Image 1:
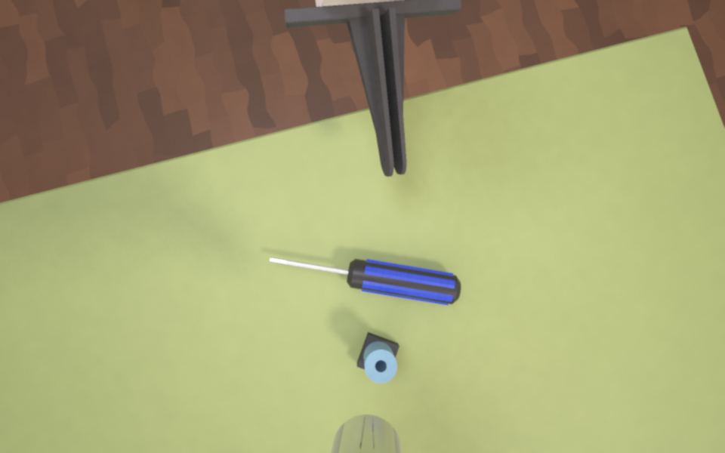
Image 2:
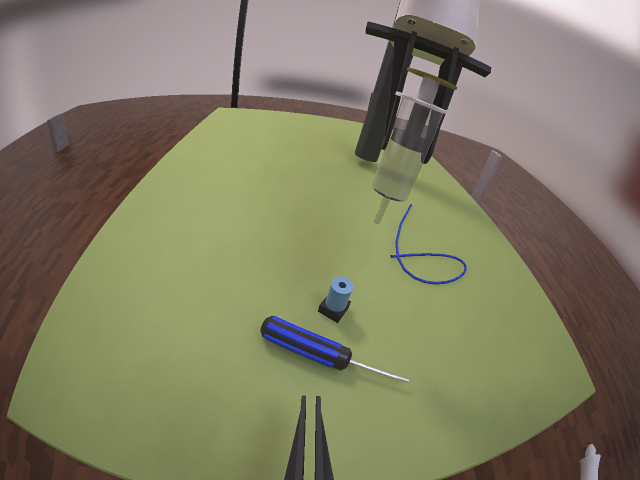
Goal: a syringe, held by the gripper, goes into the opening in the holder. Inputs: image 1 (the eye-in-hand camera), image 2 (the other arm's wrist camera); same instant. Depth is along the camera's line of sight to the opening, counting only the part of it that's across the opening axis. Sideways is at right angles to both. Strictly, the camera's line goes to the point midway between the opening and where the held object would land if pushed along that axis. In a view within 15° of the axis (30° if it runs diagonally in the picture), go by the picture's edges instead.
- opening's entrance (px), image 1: [380, 366]
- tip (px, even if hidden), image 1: [368, 420]
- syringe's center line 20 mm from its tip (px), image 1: [367, 444]
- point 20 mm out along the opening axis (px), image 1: [383, 376]
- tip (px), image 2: [376, 222]
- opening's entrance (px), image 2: [342, 285]
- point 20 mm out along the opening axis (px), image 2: [348, 267]
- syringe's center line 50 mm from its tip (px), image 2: [404, 153]
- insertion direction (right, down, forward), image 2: [-0.15, 0.76, 0.63]
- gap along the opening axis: 59.7 mm
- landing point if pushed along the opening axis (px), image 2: [354, 282]
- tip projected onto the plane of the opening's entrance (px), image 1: [364, 378]
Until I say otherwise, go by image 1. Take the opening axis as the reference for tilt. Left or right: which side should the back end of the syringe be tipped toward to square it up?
Right
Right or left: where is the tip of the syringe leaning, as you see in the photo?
right
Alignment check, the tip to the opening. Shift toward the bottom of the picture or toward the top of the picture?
up
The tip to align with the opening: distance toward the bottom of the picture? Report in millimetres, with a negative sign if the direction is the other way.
-6.4
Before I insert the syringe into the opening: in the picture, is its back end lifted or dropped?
Dropped
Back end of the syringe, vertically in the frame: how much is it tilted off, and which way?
2°, down
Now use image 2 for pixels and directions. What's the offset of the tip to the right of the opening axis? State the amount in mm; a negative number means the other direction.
8.0
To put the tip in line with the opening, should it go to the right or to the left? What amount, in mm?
left, 8.0 mm
